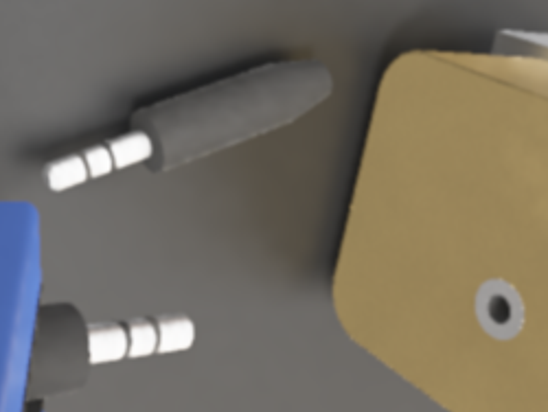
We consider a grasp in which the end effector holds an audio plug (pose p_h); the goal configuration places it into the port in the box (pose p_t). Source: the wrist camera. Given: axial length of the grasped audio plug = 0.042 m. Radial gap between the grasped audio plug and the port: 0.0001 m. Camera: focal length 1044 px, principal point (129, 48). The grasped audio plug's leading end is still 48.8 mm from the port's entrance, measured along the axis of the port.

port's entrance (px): (499, 309)
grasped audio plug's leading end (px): (185, 329)
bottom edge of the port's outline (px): (502, 324)
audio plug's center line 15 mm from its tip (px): (58, 348)
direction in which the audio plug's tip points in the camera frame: [0.82, 0.04, 0.57]
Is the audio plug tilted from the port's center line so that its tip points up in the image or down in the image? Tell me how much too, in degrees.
up, 1 deg
